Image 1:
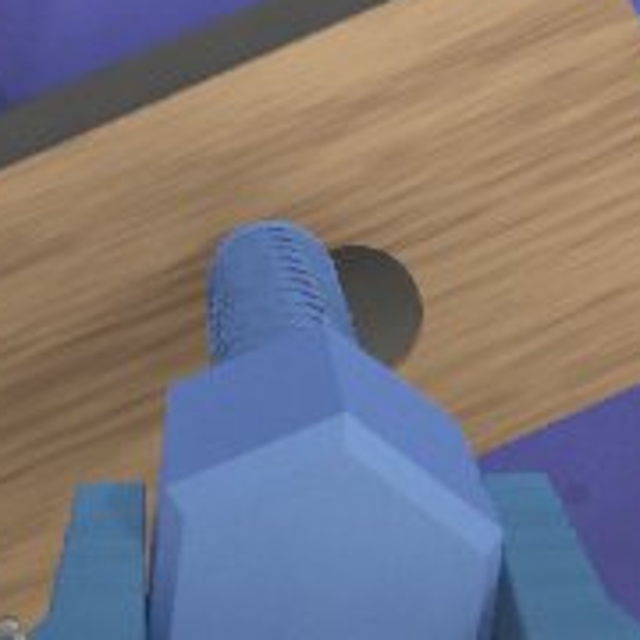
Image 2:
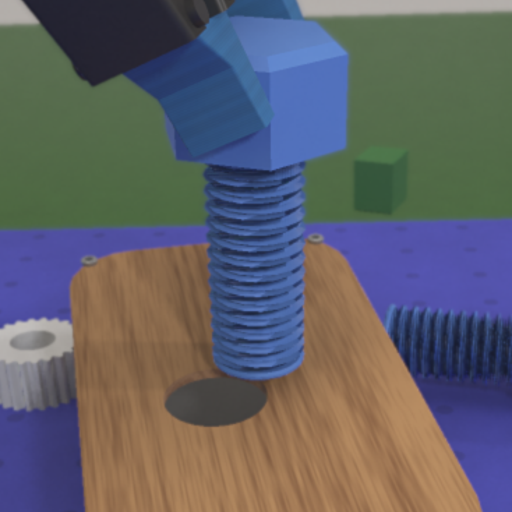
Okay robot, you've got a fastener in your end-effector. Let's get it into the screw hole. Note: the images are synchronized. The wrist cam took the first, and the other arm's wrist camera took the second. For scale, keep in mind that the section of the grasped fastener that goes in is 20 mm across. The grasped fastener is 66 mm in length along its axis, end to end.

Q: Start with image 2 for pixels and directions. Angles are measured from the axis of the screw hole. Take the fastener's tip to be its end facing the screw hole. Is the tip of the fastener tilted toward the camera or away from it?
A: toward

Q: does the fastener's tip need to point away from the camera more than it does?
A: yes

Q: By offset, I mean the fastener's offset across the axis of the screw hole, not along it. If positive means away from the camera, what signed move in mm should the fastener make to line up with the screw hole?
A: -10.7 mm

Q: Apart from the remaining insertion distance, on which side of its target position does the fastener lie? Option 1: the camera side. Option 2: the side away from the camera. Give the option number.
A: 2
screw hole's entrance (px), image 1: [353, 315]
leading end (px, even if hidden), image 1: [271, 282]
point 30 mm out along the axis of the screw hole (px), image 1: [398, 432]
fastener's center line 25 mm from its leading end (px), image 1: [285, 372]
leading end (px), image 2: [258, 358]
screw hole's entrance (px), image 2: [215, 396]
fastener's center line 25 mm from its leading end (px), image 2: [256, 249]
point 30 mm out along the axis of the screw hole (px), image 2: [207, 264]
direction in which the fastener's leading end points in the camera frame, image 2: [0.00, 0.83, 0.55]
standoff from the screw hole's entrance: 2.1 mm
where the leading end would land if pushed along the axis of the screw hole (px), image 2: [258, 367]
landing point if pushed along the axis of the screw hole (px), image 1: [270, 275]

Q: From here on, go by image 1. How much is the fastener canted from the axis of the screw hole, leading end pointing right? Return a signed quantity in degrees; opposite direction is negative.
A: 2

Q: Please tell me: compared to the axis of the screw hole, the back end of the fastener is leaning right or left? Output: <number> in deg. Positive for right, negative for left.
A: -2
